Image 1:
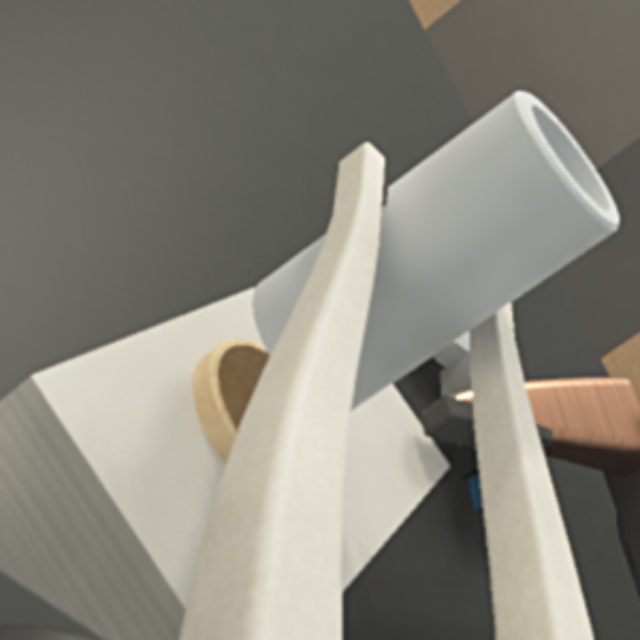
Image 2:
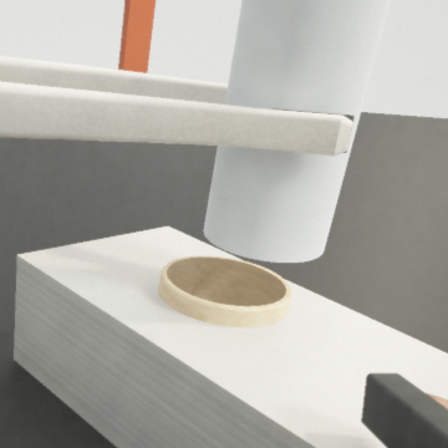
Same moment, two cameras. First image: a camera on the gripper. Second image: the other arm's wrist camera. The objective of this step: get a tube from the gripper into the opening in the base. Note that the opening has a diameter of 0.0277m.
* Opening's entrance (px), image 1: [276, 412]
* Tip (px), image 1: [306, 346]
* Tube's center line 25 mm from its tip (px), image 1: [419, 265]
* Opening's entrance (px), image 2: [225, 279]
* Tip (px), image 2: [262, 238]
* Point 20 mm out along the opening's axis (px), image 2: [242, 195]
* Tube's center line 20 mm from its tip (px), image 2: [281, 150]
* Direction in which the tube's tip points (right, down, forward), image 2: [-0.08, 0.87, 0.49]
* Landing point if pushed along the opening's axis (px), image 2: [253, 279]
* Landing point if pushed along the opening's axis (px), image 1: [263, 378]
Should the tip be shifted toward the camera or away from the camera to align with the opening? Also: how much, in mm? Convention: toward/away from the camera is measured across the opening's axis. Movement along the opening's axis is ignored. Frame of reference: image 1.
Toward, 3.4 mm
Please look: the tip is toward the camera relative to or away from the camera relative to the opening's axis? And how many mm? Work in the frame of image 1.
Away, 3.4 mm
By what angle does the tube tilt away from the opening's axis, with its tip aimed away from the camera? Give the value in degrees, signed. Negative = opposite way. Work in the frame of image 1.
0
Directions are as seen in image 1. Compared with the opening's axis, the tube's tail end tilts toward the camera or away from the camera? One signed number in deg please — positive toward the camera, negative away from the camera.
0
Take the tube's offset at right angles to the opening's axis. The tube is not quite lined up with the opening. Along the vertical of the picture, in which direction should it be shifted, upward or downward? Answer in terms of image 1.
Downward
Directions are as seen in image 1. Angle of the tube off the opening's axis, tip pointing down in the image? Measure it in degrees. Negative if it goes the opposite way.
-1
